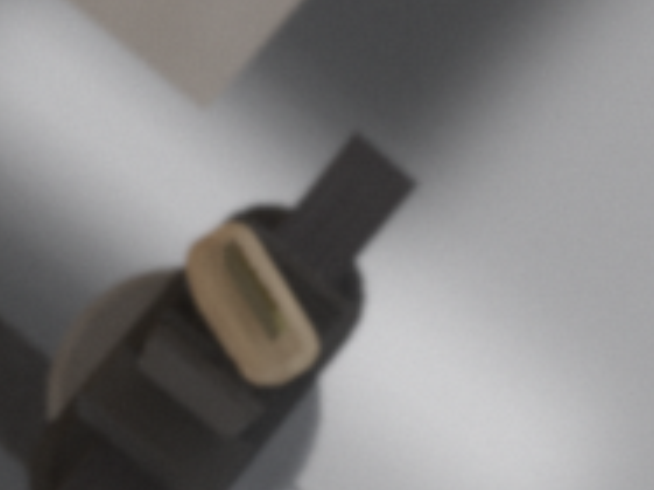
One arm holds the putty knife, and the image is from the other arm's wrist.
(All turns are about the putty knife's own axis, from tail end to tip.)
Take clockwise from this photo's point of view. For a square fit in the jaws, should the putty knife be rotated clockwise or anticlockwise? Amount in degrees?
19 deg anticlockwise
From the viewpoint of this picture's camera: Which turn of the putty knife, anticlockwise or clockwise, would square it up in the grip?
Anticlockwise
